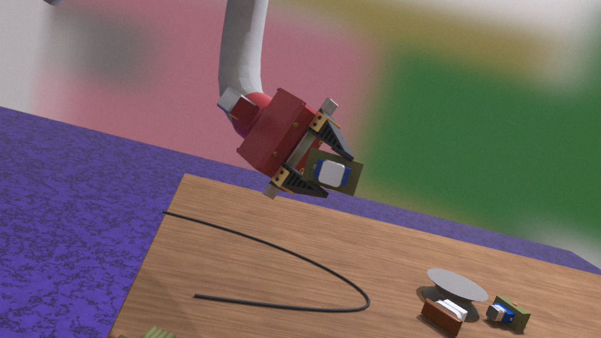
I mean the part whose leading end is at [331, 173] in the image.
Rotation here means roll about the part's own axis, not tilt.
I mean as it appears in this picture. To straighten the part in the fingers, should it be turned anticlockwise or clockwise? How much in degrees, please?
clockwise, 17°
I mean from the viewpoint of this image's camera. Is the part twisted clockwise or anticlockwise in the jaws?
anticlockwise
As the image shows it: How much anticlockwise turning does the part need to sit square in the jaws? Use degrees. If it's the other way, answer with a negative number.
-17
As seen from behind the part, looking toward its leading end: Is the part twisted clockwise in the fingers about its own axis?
yes
